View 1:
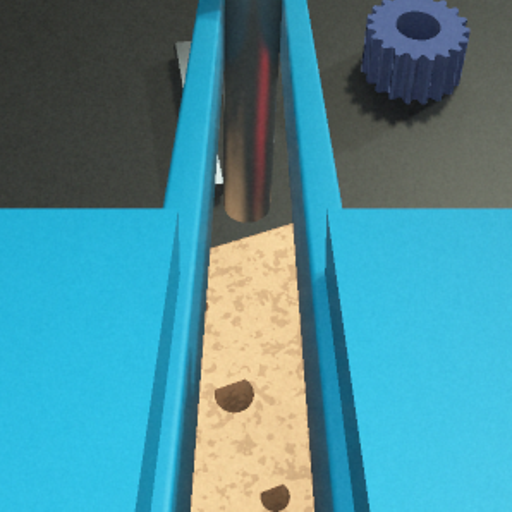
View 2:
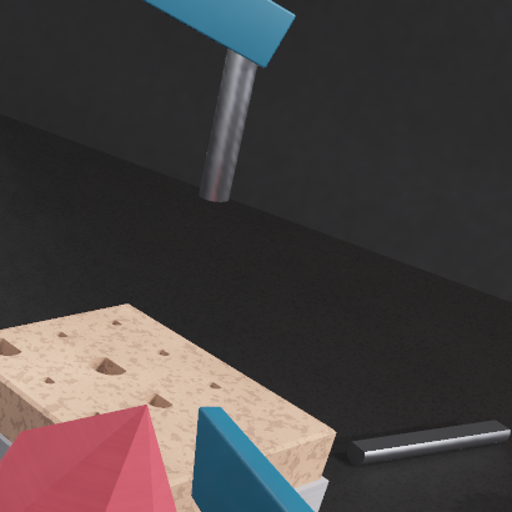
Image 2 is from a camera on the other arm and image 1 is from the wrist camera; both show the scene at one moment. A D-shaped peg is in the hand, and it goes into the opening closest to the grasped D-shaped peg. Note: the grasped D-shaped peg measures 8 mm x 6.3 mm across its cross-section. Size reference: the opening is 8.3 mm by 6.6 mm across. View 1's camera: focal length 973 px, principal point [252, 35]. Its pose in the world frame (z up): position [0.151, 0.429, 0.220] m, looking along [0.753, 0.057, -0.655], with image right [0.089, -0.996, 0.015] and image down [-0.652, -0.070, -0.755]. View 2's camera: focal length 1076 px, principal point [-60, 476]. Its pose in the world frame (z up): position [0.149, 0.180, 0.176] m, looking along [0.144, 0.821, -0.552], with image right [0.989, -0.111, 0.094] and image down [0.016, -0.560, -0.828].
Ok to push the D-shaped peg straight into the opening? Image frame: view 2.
No. Turn the D-shaped peg 21° counterclockwise, as seen from its back end. Shift the D-shaped peg 2 mm left and 1 mm away from the camera. Then slide it straight in.
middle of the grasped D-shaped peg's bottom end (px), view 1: [247, 203]
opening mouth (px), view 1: [234, 394]
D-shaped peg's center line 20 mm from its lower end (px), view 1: [249, 124]
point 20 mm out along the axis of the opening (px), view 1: [234, 341]
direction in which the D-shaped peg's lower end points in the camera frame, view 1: [-0.02, 0.73, 0.69]
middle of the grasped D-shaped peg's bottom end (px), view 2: [214, 196]
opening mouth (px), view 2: [158, 400]
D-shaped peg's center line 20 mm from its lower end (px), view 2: [231, 116]
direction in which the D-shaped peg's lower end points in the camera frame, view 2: [-0.06, 0.82, 0.57]
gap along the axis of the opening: 61 mm
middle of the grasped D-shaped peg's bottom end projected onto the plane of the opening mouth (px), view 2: [164, 404]
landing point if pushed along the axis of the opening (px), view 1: [243, 389]
